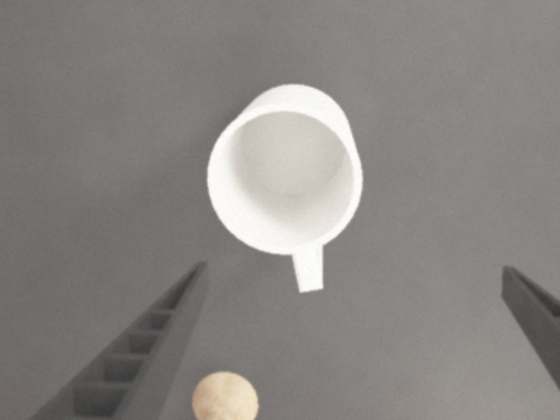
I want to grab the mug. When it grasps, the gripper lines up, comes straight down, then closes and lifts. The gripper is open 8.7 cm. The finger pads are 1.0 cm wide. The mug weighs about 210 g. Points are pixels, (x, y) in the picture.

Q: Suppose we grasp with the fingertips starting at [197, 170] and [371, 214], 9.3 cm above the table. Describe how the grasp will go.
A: The fingers miss it, and close on air.
